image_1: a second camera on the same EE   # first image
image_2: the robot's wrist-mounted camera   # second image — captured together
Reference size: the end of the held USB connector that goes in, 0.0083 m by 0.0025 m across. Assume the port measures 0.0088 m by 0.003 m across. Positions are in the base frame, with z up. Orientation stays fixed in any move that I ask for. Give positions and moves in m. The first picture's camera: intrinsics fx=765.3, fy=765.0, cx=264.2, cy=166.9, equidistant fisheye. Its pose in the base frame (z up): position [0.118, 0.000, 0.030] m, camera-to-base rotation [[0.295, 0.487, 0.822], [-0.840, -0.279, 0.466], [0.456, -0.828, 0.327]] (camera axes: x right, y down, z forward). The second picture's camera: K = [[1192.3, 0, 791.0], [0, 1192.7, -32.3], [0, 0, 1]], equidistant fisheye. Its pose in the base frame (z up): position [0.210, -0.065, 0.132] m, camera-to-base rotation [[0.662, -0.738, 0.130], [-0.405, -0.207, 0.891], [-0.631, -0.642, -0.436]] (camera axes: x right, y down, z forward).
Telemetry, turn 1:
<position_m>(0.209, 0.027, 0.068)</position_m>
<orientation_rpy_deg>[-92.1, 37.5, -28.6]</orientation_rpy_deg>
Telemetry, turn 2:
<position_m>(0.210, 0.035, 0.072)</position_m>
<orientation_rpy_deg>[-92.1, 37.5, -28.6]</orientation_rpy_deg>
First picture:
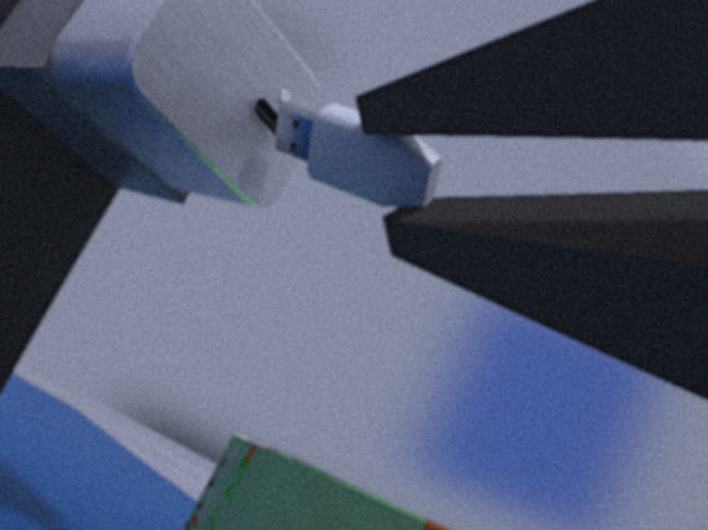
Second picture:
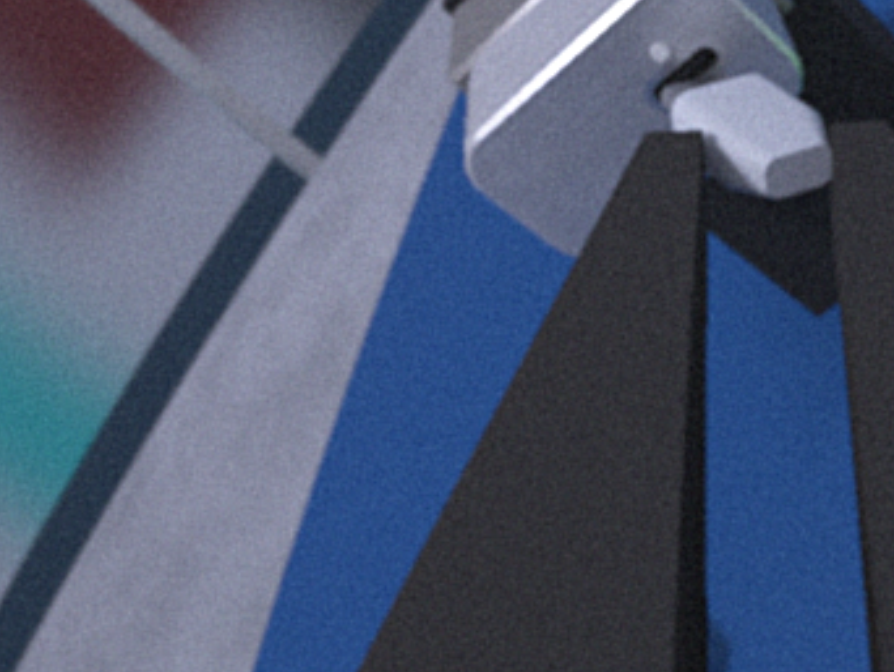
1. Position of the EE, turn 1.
(0.209, 0.027, 0.068)
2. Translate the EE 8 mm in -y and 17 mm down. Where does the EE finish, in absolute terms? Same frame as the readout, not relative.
(0.210, 0.027, 0.055)
